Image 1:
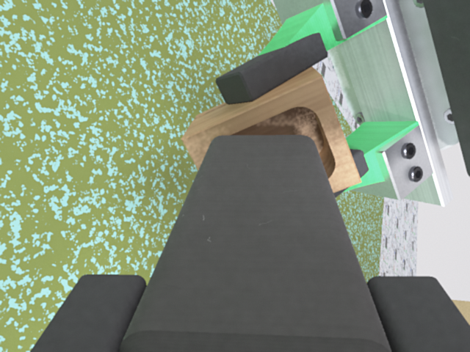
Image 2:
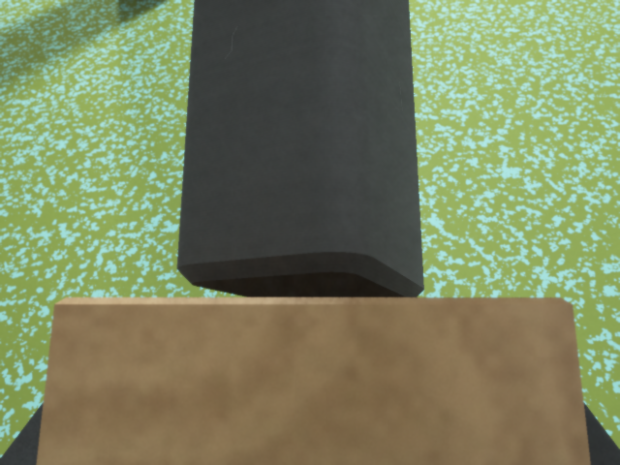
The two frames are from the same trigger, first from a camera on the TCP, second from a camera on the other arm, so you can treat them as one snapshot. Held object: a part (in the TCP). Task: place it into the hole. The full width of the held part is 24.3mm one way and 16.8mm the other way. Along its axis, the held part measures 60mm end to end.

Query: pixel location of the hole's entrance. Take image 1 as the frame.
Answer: (272, 161)
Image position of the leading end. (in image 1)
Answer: (262, 168)
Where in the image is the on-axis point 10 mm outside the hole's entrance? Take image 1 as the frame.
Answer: (273, 177)
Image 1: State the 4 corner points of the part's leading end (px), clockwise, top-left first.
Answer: (214, 138), (310, 138), (307, 195), (217, 195)
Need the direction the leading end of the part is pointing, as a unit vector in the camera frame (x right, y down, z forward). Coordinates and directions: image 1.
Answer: [0.07, -0.40, 0.91]
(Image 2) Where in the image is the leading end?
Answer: (316, 294)
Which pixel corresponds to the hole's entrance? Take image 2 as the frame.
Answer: (313, 317)
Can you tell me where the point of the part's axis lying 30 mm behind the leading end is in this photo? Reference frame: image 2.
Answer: (315, 18)
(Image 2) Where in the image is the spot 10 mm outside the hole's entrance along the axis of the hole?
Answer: (313, 208)
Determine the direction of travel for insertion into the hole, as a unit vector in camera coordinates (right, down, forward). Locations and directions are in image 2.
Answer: [0.00, 0.98, -0.21]
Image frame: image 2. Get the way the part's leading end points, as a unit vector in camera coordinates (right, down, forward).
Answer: [0.00, 0.97, -0.23]
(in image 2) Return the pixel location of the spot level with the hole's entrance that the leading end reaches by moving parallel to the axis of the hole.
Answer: (316, 319)
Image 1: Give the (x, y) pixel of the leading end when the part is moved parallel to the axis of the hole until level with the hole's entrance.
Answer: (262, 164)
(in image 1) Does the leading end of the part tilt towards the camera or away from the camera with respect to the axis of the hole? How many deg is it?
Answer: 0°
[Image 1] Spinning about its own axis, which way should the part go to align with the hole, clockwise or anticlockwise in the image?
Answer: It should go anticlockwise.
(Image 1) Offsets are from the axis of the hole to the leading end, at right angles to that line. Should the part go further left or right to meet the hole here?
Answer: right
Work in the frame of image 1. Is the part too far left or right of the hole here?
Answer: left
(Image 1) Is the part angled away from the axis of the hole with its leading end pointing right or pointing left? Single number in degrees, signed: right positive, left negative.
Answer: +1
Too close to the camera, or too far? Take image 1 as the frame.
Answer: Too far.
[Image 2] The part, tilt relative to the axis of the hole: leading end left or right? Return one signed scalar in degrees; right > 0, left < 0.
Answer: 0
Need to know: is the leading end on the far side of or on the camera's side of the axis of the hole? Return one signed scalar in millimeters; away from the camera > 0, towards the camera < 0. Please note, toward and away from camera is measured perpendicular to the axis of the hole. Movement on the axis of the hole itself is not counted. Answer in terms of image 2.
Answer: +3
